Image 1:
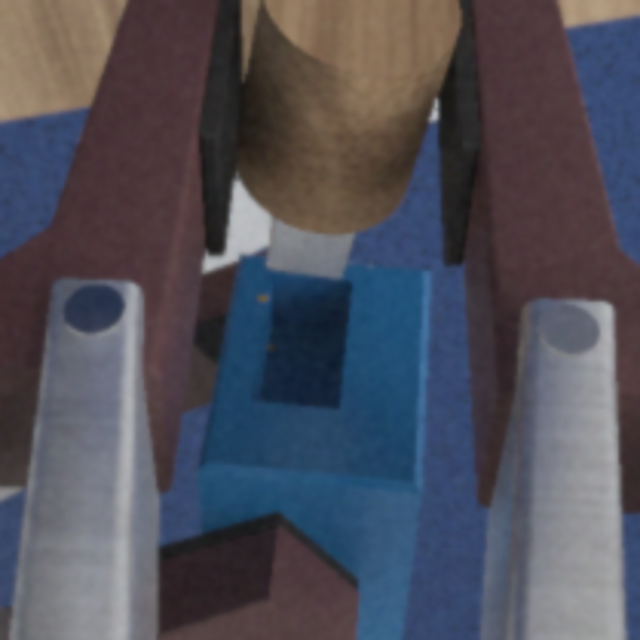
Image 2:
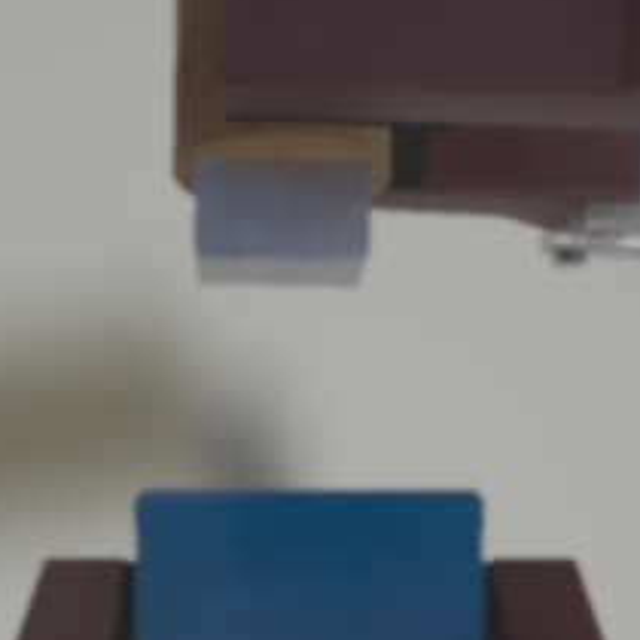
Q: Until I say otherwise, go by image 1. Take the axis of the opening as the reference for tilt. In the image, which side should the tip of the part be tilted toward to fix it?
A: Right

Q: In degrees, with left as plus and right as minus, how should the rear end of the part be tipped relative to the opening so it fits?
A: +8.8°

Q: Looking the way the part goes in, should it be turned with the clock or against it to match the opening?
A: With it
